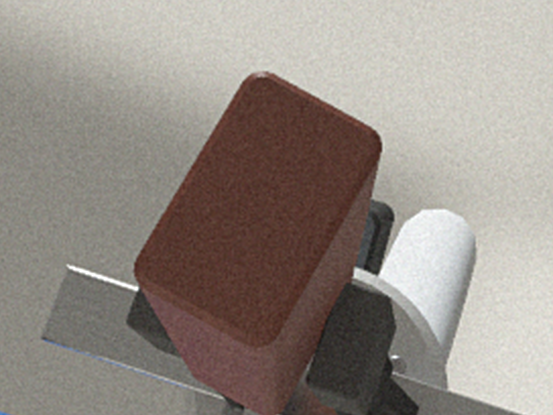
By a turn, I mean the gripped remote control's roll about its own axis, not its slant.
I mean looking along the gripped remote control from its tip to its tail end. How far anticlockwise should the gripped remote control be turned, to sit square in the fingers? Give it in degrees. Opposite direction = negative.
10
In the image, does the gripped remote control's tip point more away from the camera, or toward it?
toward
